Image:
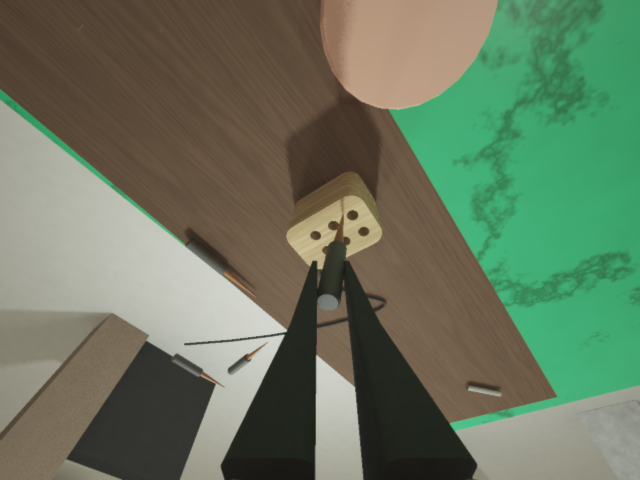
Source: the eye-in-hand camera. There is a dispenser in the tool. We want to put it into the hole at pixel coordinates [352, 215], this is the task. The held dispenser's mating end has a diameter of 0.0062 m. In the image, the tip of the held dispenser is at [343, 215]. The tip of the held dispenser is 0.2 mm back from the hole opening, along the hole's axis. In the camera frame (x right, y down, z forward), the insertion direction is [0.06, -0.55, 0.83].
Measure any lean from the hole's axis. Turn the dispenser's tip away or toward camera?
toward
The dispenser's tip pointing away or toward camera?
away
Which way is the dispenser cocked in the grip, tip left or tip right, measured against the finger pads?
right
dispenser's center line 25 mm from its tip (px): [339, 233]
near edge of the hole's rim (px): [352, 210]
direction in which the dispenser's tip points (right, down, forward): [0.14, -0.49, 0.86]
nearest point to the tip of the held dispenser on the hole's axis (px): [352, 215]
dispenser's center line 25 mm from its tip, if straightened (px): [343, 236]
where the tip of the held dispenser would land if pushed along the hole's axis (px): [343, 215]
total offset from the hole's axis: 6 mm
